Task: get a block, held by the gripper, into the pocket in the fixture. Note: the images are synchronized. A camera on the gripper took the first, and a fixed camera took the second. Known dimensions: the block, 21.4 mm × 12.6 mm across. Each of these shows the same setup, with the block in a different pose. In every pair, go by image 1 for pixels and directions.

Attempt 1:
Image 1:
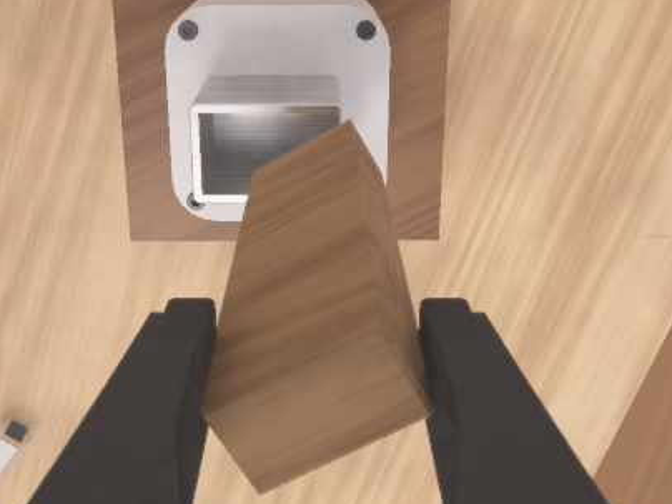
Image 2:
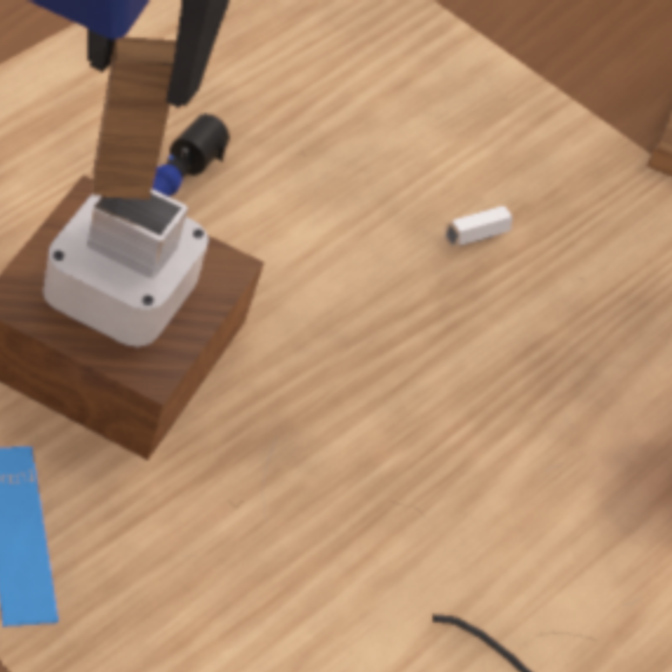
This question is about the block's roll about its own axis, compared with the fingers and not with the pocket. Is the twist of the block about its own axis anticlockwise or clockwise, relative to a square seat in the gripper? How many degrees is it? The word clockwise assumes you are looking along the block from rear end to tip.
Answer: Anticlockwise, 30°
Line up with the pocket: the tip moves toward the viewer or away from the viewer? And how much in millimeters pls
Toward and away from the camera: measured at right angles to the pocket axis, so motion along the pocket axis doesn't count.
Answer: Toward, 1.2 mm
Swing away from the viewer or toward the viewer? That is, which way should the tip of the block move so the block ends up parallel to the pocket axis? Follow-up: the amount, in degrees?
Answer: 0°
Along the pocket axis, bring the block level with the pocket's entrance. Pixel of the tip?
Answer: (317, 164)

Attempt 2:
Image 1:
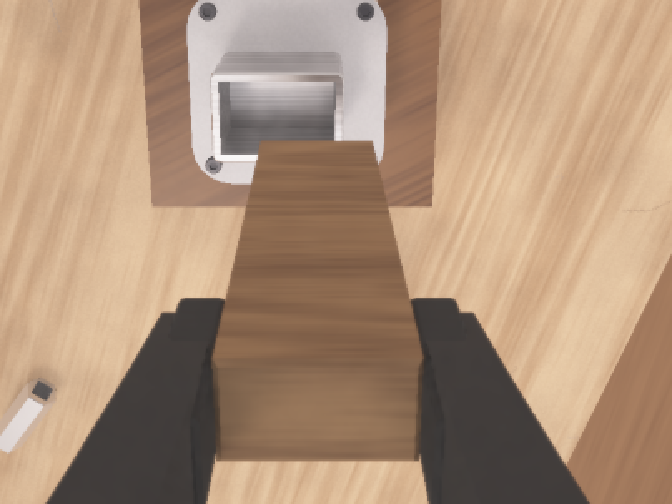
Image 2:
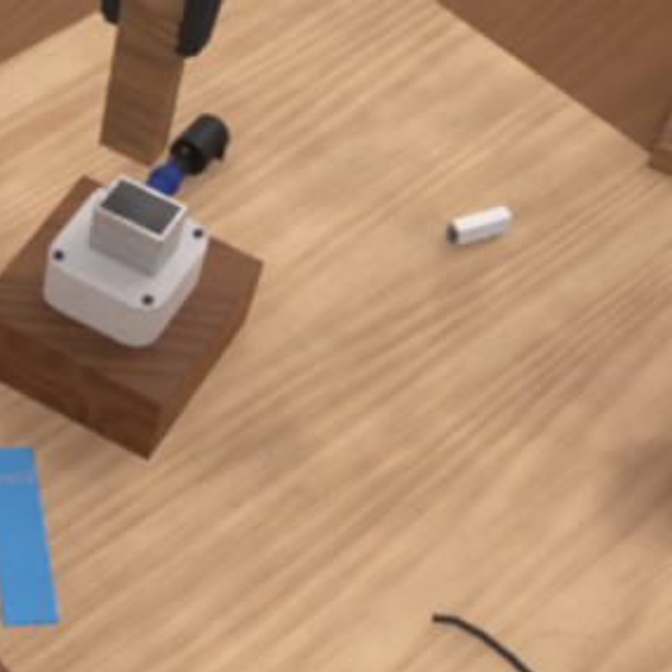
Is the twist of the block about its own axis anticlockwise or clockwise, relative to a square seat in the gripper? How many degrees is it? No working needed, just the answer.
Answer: 0°
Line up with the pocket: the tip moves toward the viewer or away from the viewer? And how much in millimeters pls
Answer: Toward, 2.2 mm
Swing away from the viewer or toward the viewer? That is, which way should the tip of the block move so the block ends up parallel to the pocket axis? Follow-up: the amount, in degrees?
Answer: 0°
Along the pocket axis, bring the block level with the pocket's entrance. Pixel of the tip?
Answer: (316, 131)

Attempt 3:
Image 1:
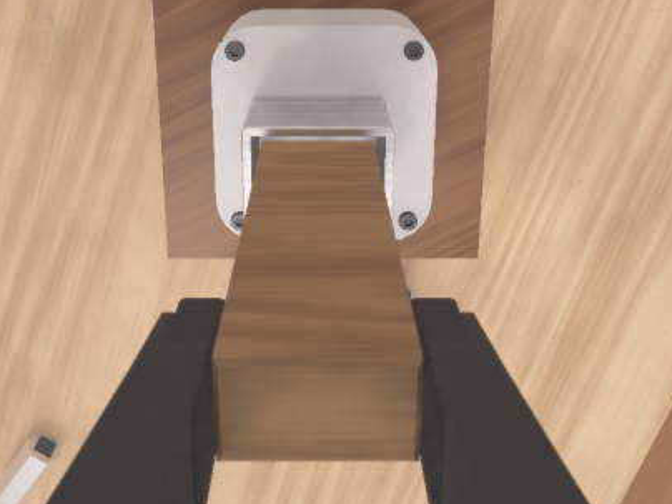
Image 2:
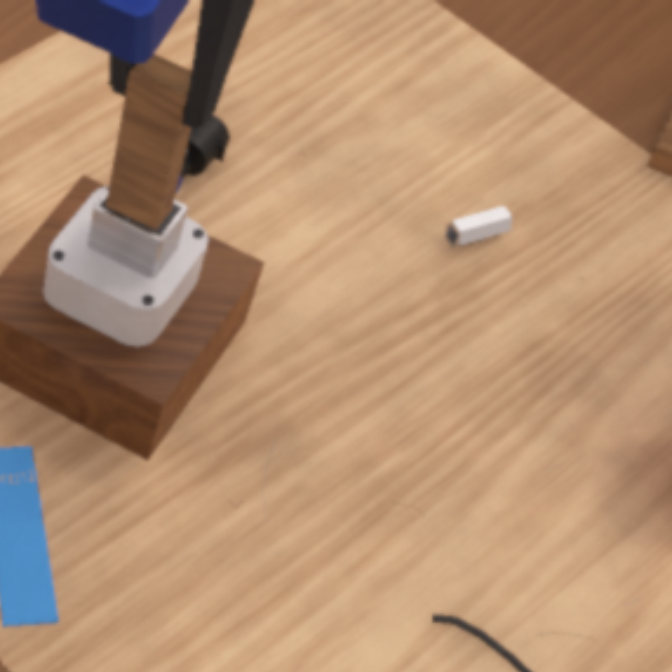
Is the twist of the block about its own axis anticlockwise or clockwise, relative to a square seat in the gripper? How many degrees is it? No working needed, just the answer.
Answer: 0°
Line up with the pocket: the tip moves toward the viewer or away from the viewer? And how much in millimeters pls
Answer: Away, 2.0 mm
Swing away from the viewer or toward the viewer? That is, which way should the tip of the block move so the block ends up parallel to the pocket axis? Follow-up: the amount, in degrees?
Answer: 0°
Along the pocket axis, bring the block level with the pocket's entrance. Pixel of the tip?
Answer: (317, 168)

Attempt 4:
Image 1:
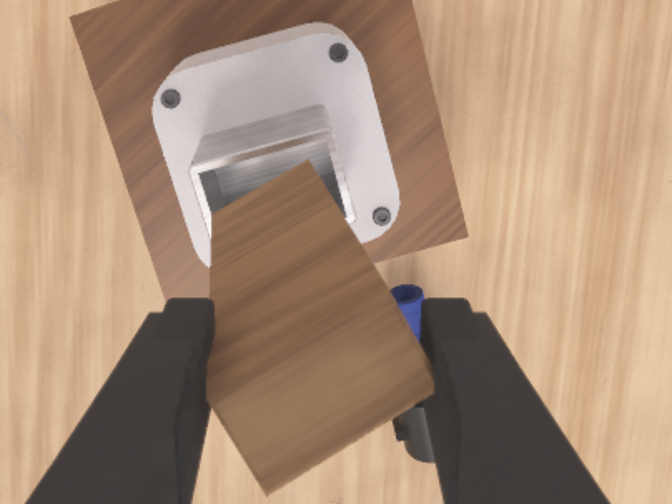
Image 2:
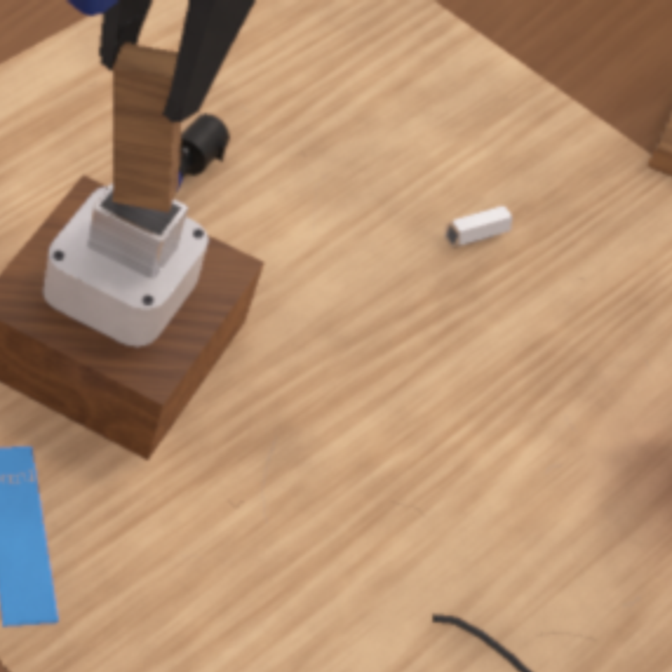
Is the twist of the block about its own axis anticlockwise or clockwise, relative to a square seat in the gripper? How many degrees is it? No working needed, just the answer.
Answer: Anticlockwise, 29°
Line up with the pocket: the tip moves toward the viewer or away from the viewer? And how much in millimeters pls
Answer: Toward, 2.0 mm
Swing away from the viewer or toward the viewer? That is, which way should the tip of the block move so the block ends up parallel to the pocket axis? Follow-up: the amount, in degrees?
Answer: Toward, 6°
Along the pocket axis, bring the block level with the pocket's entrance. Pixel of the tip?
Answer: (275, 205)
